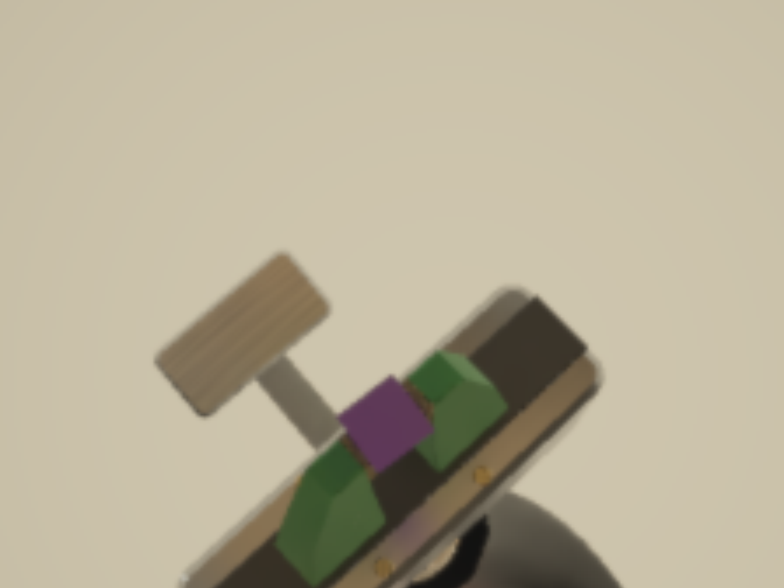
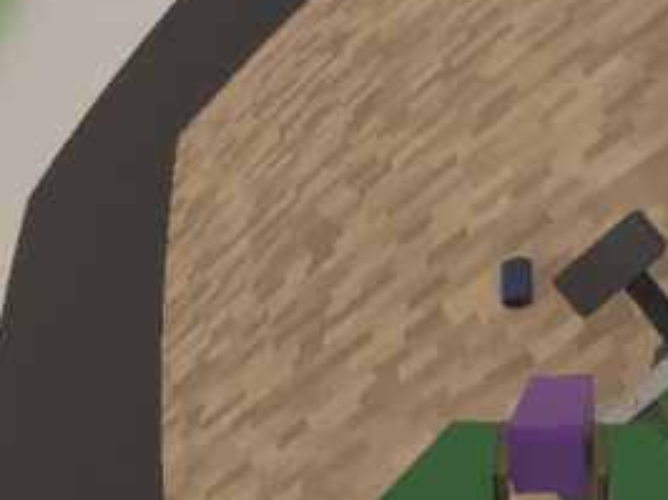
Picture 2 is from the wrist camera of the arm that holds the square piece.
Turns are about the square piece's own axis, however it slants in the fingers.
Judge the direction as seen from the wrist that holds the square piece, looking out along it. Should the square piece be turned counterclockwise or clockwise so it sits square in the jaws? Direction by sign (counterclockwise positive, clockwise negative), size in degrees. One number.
-5
